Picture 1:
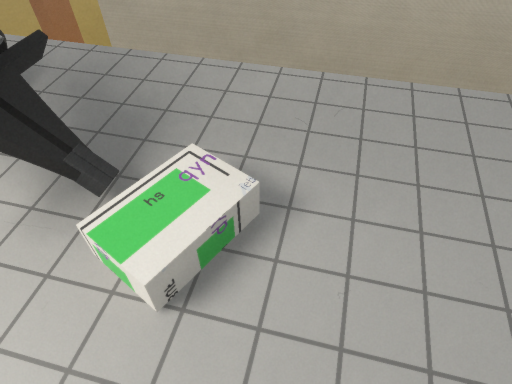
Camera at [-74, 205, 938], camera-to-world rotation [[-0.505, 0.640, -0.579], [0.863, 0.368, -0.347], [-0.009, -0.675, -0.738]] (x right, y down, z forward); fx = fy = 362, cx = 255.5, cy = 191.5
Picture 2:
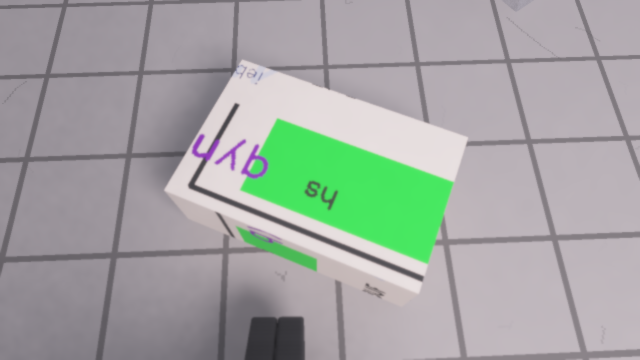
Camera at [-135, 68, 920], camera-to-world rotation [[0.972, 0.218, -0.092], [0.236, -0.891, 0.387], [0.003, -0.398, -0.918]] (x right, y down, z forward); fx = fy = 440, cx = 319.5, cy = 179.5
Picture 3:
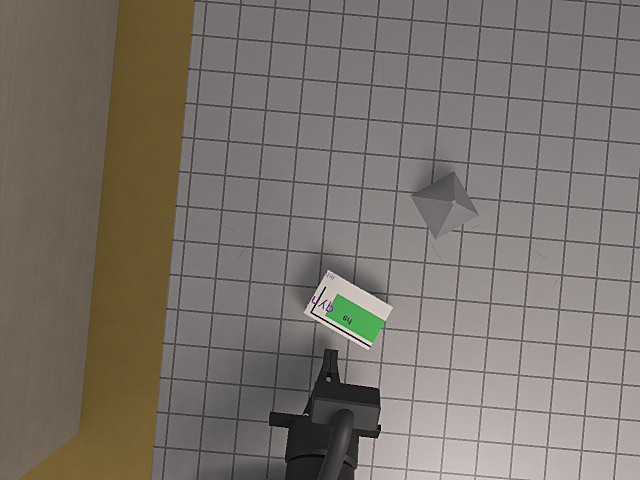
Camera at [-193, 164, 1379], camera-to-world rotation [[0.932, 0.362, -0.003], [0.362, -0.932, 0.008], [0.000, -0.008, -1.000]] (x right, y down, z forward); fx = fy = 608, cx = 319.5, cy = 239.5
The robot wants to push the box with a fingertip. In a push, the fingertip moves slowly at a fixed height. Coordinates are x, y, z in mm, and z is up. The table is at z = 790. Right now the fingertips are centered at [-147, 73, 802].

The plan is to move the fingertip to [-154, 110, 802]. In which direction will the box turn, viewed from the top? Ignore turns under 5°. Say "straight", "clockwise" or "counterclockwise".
clockwise

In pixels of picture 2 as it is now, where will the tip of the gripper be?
[290, 195]

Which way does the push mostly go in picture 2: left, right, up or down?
up

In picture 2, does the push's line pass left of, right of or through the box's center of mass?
Left of it
